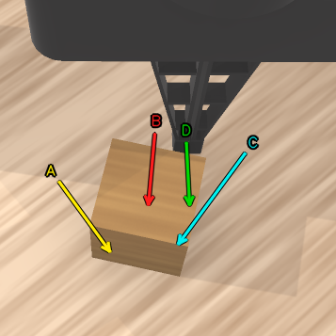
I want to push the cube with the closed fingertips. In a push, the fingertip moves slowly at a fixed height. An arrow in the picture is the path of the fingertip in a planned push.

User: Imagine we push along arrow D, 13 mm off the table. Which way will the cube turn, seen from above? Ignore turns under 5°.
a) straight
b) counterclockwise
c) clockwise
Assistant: c
